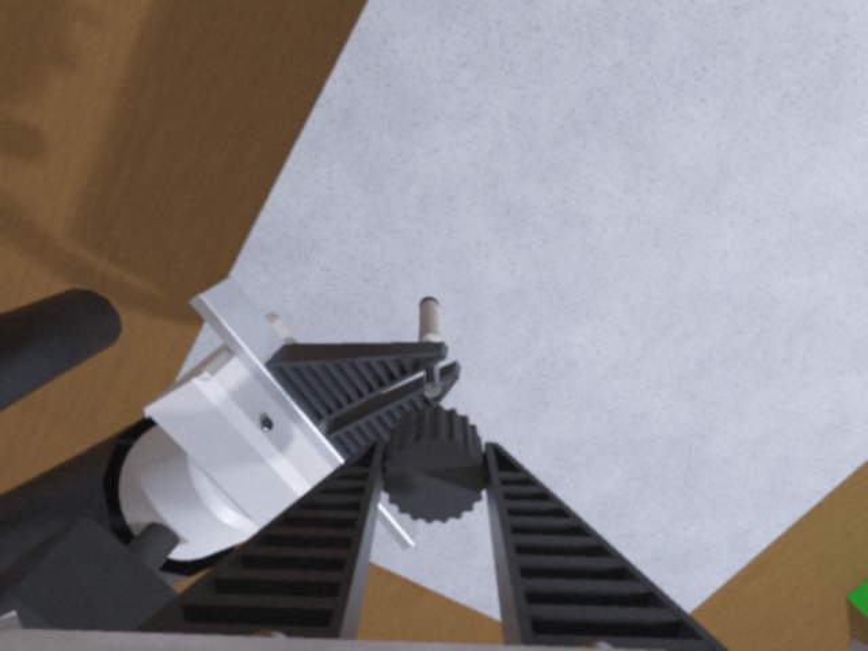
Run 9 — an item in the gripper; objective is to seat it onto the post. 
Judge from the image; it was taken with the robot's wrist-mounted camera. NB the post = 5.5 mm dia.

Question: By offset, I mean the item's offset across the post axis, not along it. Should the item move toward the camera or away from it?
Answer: toward

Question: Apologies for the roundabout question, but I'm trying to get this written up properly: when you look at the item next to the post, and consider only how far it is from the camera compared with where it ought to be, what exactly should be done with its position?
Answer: Move it closer to the camera
